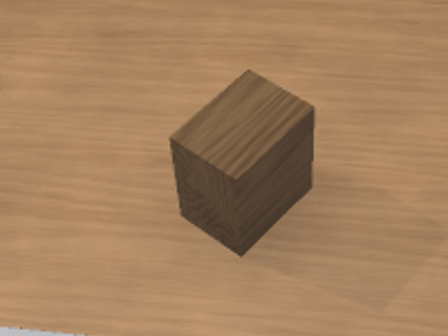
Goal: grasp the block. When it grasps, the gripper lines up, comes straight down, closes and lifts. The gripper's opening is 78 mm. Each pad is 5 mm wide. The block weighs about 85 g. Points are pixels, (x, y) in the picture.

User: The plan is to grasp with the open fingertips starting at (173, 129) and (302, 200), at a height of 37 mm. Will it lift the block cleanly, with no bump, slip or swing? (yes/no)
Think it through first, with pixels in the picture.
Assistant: Way in: clear.
The fingers overlap it by 24 mm from their tips.
Width at the pads: 41 mm
Once gripped, the pads press on it head-on.
Weight: about 85 g
Center of mass: (244, 163), 7 mm horizontally from the middle of where it's gripped
The pads can hold that.
Answer: yes
